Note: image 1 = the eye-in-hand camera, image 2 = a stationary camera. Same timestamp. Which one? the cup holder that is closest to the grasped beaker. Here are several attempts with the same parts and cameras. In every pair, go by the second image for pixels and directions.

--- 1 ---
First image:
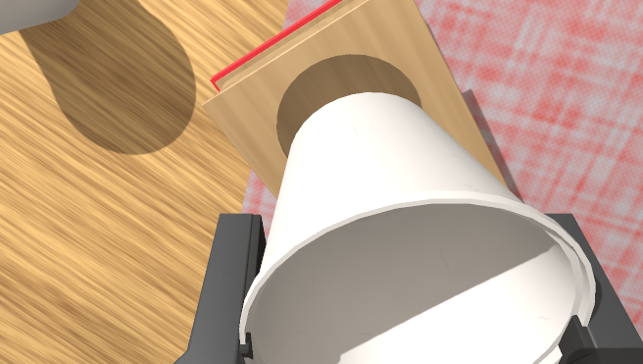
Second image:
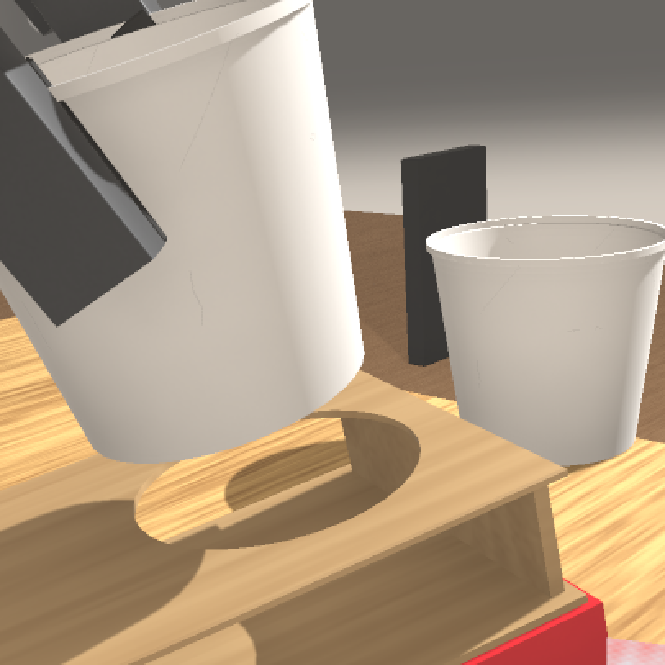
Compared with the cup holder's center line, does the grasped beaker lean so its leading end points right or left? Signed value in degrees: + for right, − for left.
4
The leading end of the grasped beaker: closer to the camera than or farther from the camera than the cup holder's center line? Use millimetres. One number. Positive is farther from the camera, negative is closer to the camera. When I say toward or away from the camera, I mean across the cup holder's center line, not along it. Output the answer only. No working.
-2
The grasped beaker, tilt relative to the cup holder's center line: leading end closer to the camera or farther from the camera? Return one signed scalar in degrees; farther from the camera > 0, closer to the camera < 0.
2
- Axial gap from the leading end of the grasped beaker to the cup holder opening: 19 mm

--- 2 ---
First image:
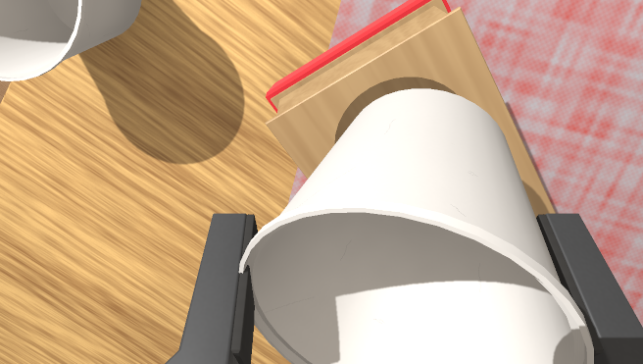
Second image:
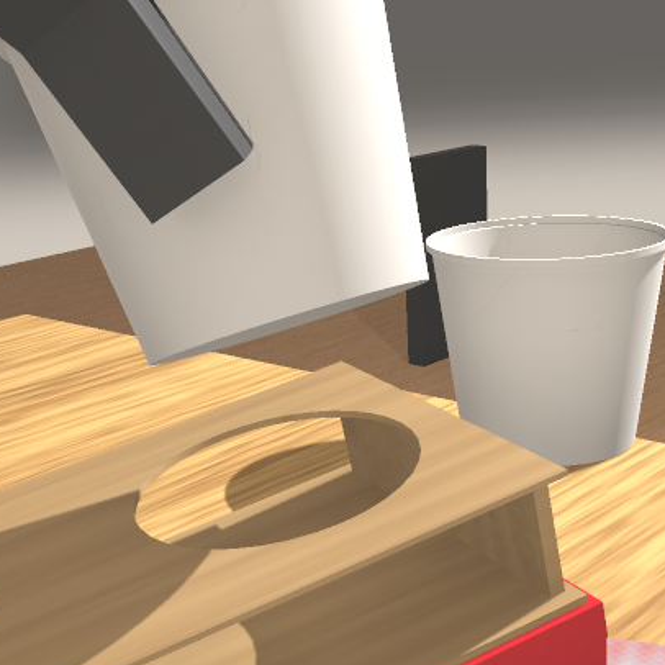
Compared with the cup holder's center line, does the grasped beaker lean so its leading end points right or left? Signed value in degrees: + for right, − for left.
3
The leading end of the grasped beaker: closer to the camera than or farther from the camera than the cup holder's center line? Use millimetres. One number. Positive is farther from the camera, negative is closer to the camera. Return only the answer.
-2
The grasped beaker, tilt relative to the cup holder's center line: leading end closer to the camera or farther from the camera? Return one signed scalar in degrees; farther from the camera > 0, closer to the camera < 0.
-20
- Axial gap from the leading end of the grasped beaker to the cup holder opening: 28 mm

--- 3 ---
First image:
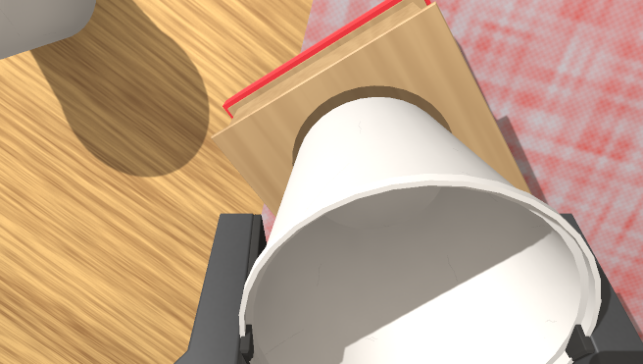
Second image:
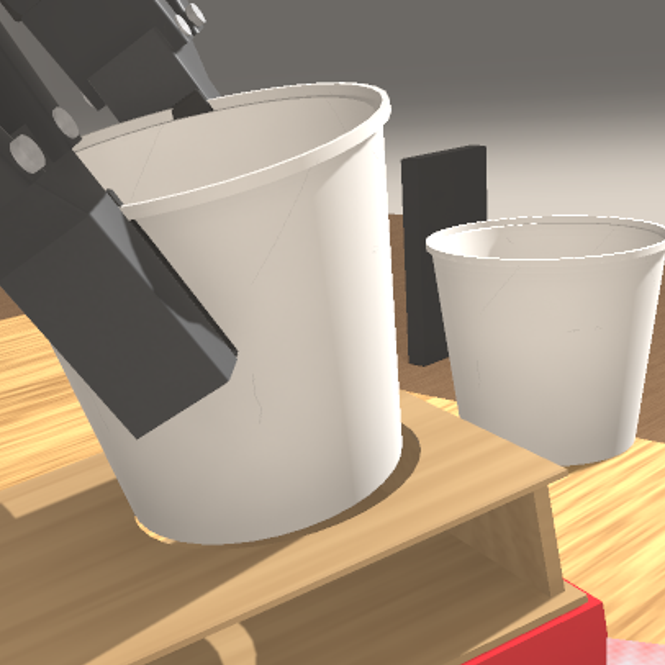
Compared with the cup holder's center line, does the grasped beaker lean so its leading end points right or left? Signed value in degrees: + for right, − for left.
1
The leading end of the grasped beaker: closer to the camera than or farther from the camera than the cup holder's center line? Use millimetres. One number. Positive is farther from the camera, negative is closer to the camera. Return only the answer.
0
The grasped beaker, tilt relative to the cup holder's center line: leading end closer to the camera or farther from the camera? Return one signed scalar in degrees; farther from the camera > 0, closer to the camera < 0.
3
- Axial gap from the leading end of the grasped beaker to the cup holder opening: 1 mm

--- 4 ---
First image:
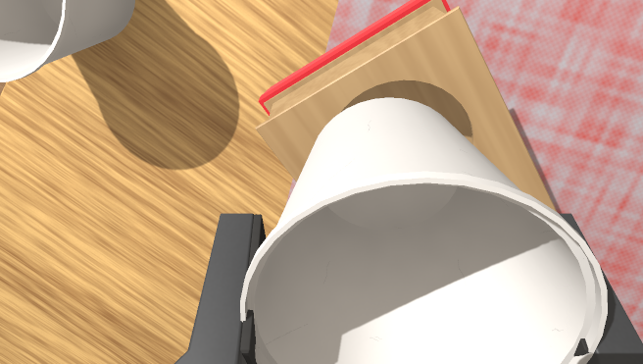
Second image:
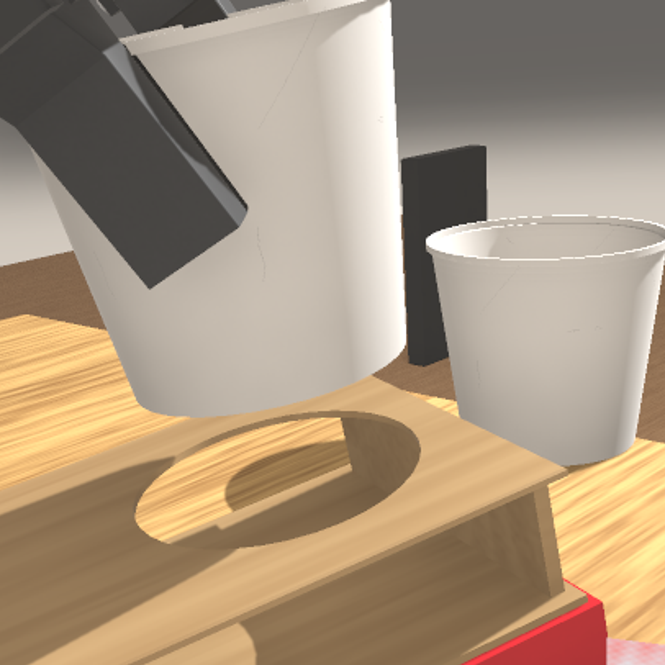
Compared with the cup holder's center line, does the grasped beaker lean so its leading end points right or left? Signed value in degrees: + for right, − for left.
-1
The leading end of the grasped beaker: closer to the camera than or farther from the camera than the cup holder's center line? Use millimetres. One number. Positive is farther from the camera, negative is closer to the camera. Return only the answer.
7
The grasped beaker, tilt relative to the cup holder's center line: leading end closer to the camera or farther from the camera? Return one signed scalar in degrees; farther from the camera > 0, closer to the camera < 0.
-3
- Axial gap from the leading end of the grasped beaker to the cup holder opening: 18 mm

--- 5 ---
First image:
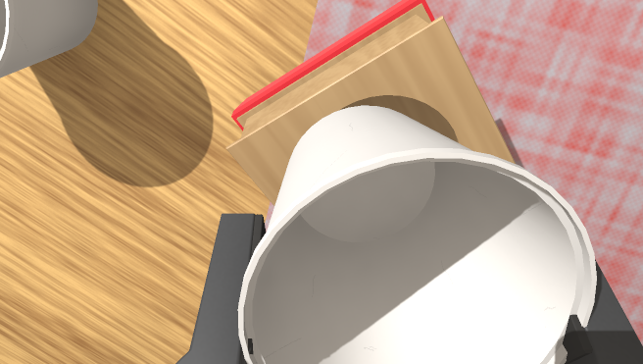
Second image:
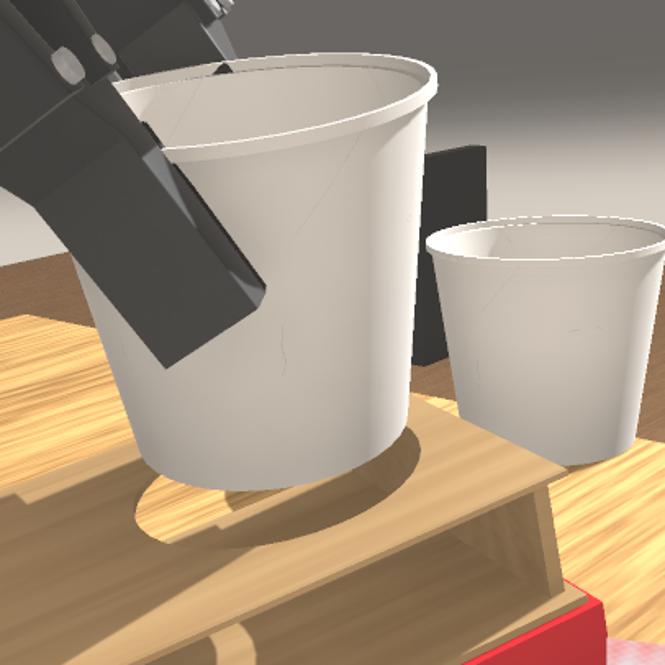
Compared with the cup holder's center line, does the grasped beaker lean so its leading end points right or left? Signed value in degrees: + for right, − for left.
-5
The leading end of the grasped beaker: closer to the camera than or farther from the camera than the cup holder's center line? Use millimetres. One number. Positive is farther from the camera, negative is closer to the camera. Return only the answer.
8
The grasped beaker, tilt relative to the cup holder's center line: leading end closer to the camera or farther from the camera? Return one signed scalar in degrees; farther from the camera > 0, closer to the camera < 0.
4
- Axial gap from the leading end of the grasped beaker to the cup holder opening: 7 mm

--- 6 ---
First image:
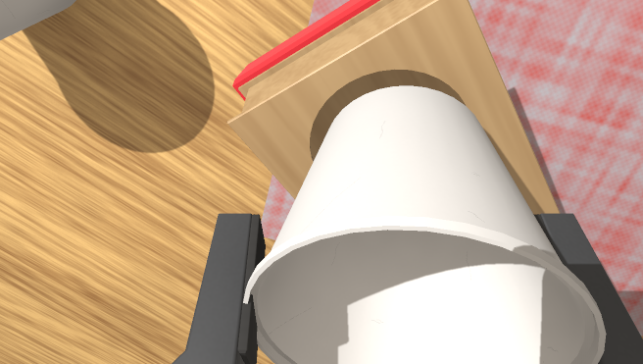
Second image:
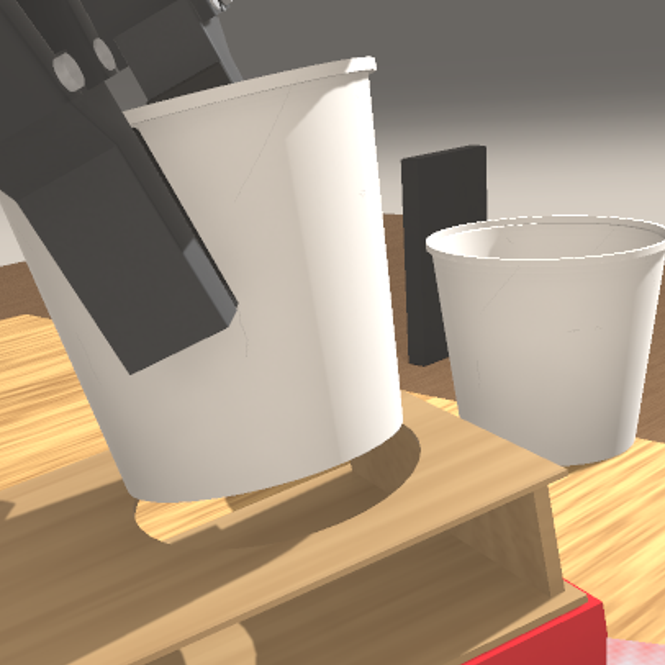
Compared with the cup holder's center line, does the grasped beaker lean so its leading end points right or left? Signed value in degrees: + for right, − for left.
1
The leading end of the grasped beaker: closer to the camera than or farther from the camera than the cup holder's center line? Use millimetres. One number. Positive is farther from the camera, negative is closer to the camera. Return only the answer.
-3
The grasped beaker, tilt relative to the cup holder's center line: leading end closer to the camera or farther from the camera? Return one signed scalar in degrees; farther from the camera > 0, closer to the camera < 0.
-10
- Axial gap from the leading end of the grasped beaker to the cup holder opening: 6 mm
